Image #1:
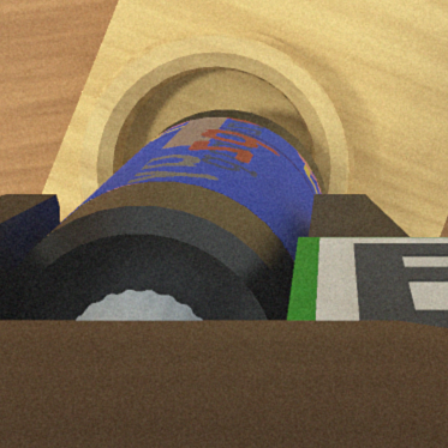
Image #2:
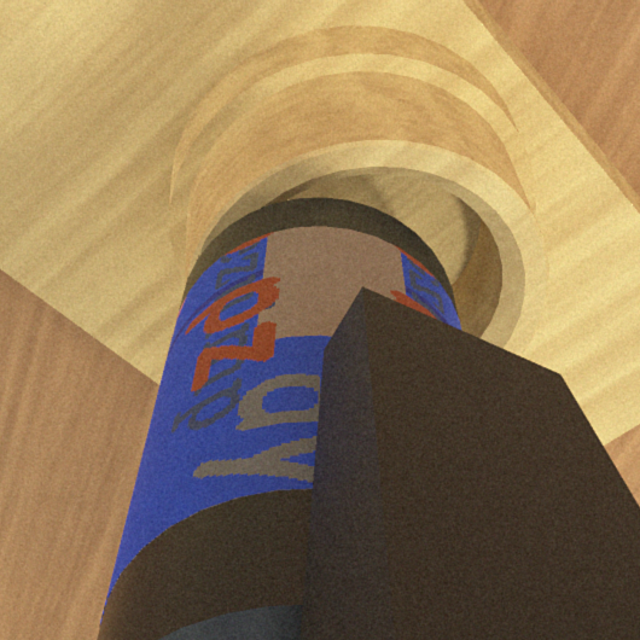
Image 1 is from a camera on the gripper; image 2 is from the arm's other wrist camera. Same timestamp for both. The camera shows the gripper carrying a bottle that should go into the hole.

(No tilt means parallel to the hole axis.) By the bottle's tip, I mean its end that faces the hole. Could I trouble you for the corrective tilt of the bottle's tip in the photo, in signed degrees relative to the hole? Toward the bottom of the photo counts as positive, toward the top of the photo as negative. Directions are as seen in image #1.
+9°
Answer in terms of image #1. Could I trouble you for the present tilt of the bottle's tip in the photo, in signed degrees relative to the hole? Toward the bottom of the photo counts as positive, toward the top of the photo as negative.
-9°
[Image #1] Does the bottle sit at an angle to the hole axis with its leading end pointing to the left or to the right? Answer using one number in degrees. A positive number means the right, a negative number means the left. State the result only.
6
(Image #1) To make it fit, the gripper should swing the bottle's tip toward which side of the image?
Left
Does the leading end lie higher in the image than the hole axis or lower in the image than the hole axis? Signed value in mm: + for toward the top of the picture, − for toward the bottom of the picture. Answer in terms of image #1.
-5.1
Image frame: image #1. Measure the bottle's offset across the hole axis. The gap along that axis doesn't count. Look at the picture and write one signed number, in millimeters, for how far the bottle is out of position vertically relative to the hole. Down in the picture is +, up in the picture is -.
+5.1 mm
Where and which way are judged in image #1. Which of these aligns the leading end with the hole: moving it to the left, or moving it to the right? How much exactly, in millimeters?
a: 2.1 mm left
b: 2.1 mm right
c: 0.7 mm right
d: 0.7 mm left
a
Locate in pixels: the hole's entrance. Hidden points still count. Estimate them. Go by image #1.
[214, 168]
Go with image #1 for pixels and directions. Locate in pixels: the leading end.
[228, 205]
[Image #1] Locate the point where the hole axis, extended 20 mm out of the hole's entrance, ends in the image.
[207, 177]
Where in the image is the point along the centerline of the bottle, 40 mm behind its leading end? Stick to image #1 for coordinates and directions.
[179, 295]
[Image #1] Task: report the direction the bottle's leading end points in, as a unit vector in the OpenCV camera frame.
[0.04, -0.14, 0.99]
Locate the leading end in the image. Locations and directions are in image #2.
[318, 316]
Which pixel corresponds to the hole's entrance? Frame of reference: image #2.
[369, 304]
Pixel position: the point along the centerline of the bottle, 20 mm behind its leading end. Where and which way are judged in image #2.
[316, 425]
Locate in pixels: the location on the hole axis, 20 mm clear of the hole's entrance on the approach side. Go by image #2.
[393, 435]
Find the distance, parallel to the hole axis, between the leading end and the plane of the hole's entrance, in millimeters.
2.3 mm
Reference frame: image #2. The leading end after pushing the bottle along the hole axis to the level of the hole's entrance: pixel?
[316, 303]
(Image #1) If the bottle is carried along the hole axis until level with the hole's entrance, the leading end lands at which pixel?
[229, 204]
